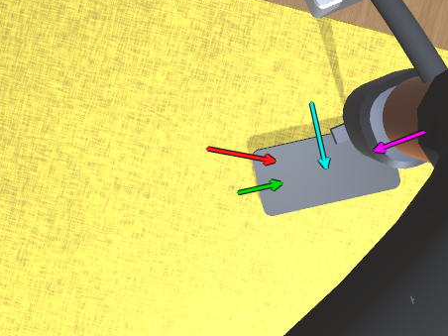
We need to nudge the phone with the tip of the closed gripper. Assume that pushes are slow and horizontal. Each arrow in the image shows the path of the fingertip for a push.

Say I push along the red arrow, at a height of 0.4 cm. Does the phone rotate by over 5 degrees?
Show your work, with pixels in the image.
The push goes from [208, 148] to [273, 160].
In the image, it goes mostly right.
The center of mass is at [325, 168].
The push's line passes through the center of mass.
Pushing right, through the center of mass, slides it with almost no turn.
Answer: No
